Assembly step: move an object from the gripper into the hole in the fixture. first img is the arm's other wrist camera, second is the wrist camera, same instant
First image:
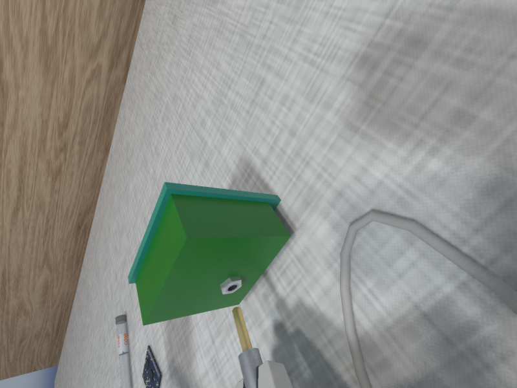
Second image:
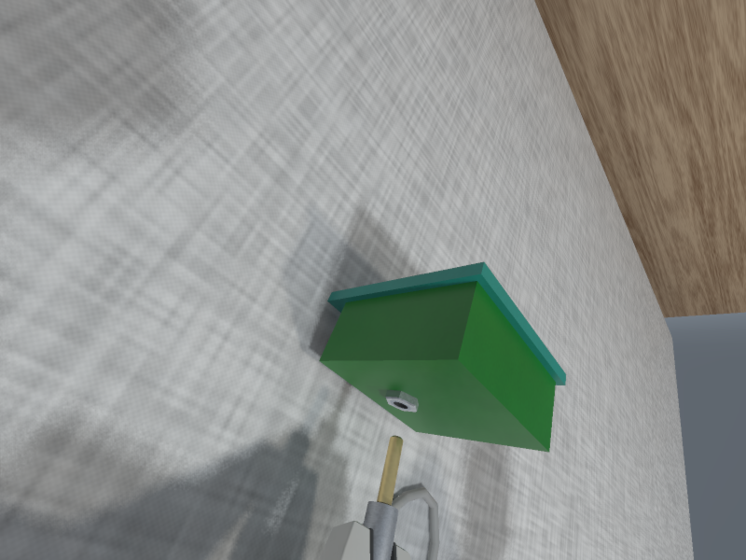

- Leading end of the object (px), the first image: (236, 308)
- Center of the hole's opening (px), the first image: (232, 287)
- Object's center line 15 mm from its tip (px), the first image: (246, 344)
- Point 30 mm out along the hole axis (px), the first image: (261, 355)
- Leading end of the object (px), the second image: (397, 437)
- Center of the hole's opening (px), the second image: (400, 405)
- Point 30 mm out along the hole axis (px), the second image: (367, 512)
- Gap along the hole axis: 10 mm
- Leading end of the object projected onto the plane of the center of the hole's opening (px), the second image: (406, 405)
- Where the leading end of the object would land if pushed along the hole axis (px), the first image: (227, 288)

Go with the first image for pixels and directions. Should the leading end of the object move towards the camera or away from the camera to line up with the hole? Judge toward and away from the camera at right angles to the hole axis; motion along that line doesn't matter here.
Away

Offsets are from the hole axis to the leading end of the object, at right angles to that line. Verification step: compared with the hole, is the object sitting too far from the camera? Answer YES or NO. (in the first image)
NO

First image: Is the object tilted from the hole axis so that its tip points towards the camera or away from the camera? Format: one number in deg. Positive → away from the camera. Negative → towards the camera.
4

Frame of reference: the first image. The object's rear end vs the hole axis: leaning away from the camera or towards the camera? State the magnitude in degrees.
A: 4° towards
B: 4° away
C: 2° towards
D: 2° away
A

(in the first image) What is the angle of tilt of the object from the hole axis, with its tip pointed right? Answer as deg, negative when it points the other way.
7

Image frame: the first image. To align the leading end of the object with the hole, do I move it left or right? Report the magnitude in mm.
2 mm right
